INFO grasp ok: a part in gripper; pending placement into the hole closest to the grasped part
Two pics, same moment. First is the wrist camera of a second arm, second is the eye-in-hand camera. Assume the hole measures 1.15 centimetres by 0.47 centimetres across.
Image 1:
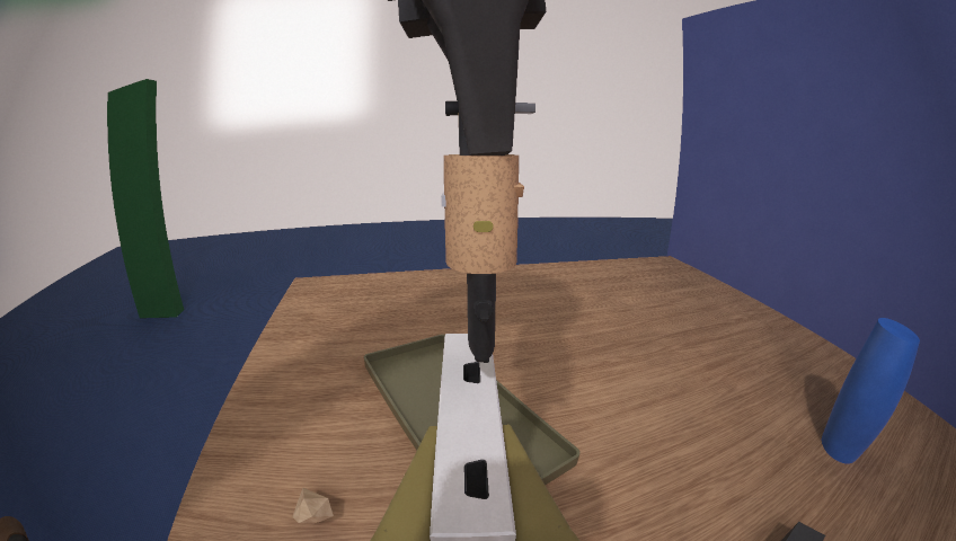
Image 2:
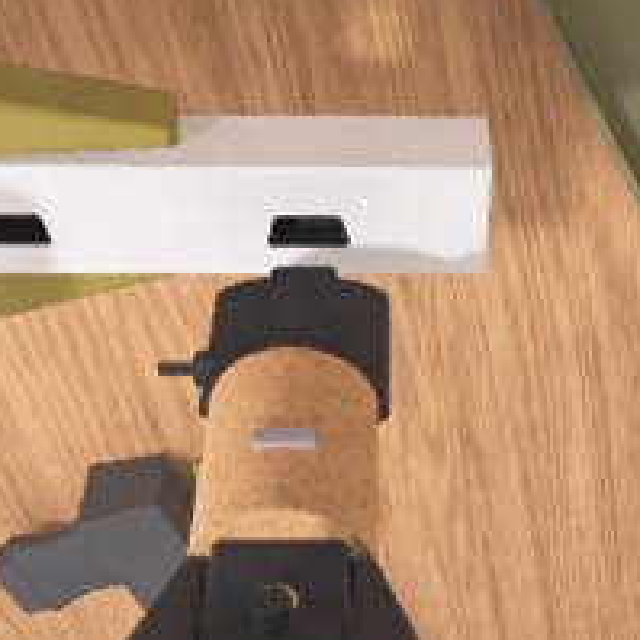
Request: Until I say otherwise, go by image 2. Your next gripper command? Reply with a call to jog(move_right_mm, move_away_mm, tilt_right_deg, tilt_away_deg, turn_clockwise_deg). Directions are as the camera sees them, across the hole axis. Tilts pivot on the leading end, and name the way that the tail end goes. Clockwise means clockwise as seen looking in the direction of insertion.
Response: jog(0.1, -3.0, 0, 0, 0)
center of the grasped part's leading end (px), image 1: [481, 353]
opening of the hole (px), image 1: [471, 372]
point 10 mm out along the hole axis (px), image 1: [471, 346]
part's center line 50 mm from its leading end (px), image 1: [481, 190]
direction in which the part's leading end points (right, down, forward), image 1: [0.00, 0.94, 0.34]
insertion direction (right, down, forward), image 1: [0.00, 0.94, 0.34]
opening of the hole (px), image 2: [308, 231]
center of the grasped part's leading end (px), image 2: [304, 277]
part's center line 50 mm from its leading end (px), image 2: [286, 517]
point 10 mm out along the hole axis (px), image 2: [305, 269]
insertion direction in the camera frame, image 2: [0.00, -0.69, 0.72]
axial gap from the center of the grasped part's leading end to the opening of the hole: 7.3 mm
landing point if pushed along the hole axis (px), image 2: [306, 249]
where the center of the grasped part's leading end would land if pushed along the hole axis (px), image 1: [481, 372]
